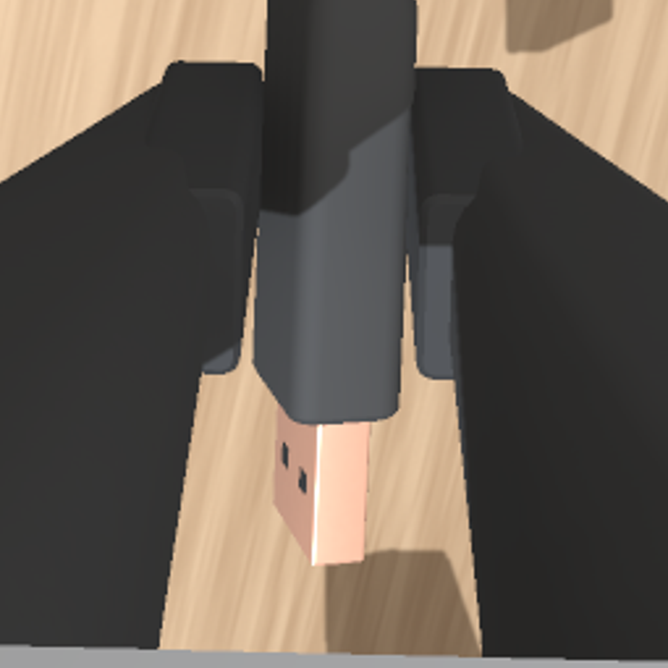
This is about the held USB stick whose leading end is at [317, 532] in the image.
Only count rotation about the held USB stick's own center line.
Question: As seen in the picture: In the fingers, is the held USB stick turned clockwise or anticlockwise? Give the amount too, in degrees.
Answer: 17° anticlockwise
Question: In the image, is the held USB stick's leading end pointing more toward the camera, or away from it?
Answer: away
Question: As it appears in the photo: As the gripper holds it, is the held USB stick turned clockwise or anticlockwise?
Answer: anticlockwise
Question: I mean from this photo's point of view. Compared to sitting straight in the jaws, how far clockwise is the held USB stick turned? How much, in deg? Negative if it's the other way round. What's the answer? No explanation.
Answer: -17
